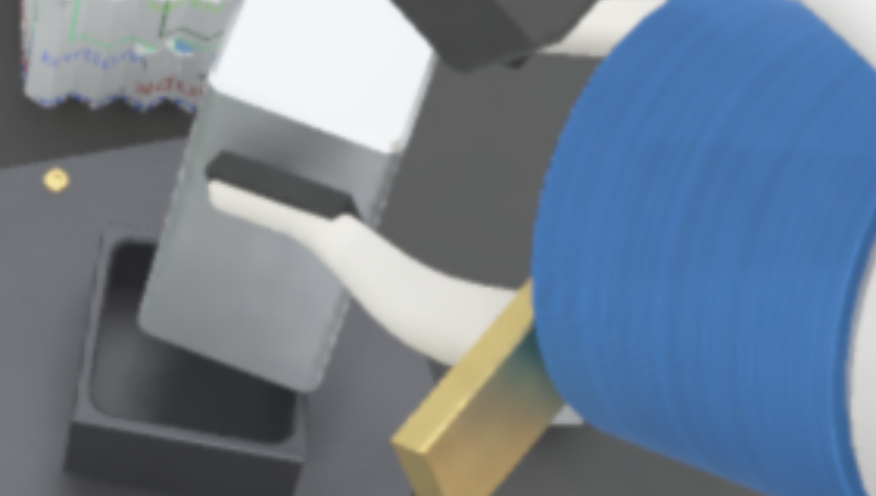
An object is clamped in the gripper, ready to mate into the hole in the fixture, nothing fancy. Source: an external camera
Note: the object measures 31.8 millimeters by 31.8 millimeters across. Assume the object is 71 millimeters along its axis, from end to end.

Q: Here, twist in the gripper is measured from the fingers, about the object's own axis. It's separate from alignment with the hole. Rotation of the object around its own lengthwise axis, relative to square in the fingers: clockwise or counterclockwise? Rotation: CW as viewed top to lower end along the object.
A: counterclockwise
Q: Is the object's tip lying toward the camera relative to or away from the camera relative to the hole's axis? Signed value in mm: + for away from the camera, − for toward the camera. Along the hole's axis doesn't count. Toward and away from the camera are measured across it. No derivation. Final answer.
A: 8.8
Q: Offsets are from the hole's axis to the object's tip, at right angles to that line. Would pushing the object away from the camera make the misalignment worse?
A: Yes
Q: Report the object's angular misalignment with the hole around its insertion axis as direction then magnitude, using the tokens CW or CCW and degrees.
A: CW 11
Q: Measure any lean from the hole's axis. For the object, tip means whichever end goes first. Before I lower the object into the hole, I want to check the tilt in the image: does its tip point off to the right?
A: No
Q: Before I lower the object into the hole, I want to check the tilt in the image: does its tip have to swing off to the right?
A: Yes
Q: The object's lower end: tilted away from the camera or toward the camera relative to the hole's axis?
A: toward
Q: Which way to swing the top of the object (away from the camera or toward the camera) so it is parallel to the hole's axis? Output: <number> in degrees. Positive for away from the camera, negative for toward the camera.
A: -4
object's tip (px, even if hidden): (250, 292)
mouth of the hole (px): (202, 338)
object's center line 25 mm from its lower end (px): (278, 208)
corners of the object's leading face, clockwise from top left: (194, 196), (357, 257), (308, 392), (141, 328)
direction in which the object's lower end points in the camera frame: [-0.10, 0.64, 0.76]
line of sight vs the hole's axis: 30°
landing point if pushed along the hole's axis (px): (247, 303)
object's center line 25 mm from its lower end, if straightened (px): (270, 216)
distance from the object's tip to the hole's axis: 10.6 mm
